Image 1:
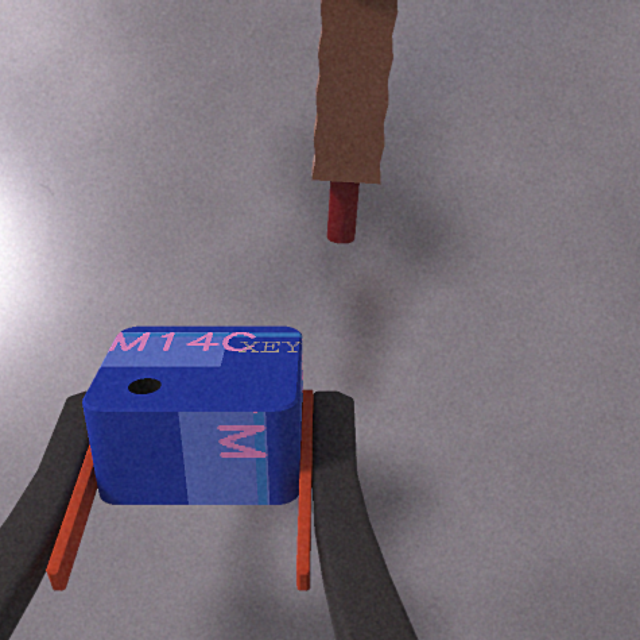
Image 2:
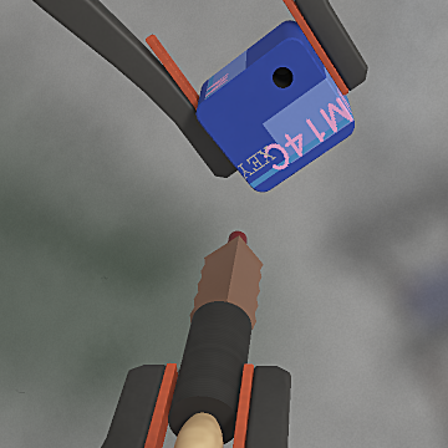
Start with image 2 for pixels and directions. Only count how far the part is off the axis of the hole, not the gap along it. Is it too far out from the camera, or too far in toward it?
Too far out from the camera, 32.3 mm.
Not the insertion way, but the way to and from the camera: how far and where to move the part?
32.3 mm closer to the camera
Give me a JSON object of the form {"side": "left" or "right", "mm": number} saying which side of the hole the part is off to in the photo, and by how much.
{"side": "left", "mm": 9.8}
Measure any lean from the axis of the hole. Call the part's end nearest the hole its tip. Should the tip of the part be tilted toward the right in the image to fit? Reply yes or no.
no
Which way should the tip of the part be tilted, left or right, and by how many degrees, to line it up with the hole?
Left, 4 degrees
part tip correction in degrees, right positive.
-4
